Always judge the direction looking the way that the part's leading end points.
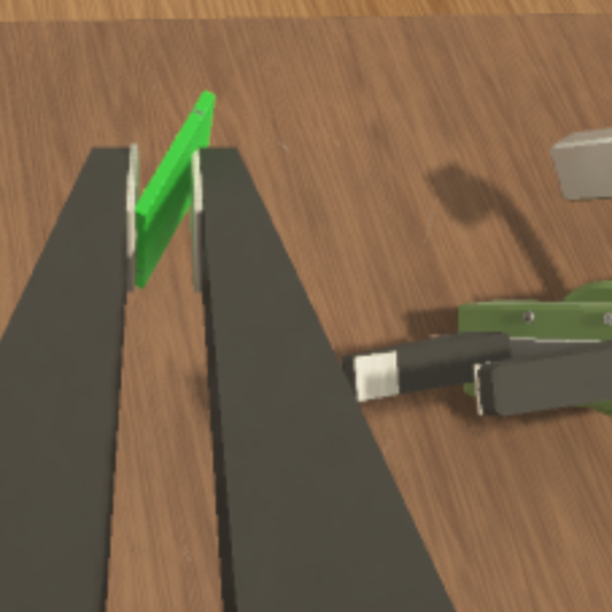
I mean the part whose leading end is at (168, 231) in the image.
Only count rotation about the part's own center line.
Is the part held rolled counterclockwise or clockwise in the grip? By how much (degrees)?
clockwise, 28°
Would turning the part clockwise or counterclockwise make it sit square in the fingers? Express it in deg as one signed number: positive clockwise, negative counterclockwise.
-28
